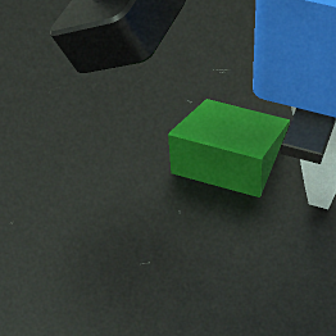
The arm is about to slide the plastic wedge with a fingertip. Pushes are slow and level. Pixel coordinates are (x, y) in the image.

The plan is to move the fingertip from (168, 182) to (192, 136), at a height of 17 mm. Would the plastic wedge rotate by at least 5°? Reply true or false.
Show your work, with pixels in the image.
In the image, it goes mostly up.
The center of mass is at (227, 144). Projected to the push's height, it's at (227, 135).
The push's line passes left of the center of mass.
Pushing up, left of the center of mass, turns it clockwise.
Answer: true
